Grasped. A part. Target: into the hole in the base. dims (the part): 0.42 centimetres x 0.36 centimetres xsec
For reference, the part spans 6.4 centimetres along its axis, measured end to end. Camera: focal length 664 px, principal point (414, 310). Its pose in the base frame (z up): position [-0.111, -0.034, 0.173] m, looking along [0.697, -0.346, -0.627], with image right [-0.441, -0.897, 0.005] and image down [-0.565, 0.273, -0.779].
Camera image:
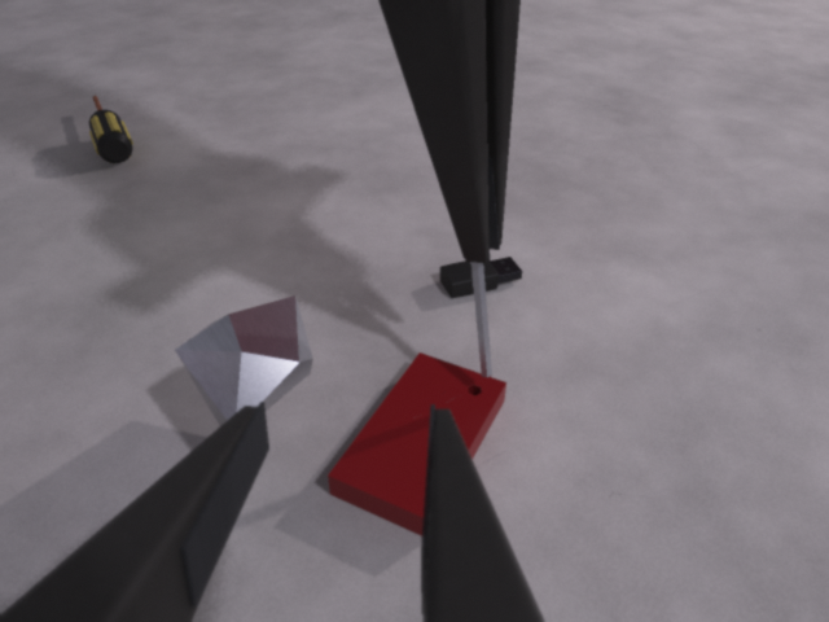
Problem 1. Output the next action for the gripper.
Tilt the part's top 9° right and 18° closer to the camera, pivoting on its tip. Shift the part 4 mm left and 1 mm farther from the camera. Then guide it straight in.
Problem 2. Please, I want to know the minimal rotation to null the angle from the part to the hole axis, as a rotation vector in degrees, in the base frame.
[-2, -20, 0]
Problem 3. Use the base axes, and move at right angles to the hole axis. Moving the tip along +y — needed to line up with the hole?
Yes
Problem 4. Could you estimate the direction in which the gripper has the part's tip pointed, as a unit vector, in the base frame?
[-0.34, 0.04, -0.94]
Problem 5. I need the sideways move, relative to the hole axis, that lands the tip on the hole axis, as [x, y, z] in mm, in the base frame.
[2.9, 2.3, 0.0]
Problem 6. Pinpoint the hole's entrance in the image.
(474, 389)
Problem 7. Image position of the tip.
(486, 375)
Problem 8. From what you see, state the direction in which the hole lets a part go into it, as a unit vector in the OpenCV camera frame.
[-0.01, 0.78, 0.63]
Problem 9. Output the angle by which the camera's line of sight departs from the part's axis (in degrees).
64
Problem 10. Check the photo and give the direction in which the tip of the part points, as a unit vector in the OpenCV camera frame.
[0.11, 0.93, 0.34]
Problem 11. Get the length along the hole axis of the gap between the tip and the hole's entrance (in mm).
9
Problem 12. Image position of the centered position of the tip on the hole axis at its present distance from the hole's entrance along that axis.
(476, 371)
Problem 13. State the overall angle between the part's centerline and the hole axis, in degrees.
20
